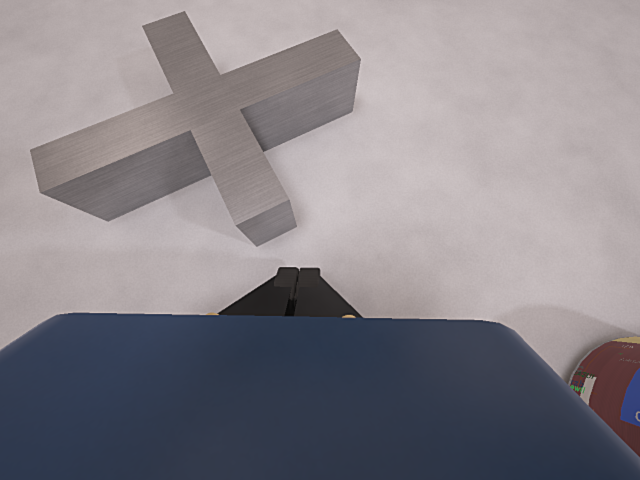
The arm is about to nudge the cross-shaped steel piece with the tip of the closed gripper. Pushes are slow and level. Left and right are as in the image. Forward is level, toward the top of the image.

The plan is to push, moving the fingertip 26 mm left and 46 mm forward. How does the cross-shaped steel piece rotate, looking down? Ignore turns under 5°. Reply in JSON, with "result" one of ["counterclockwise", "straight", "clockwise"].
{"result": "straight"}

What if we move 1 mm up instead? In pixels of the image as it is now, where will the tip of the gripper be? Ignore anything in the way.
(299, 278)
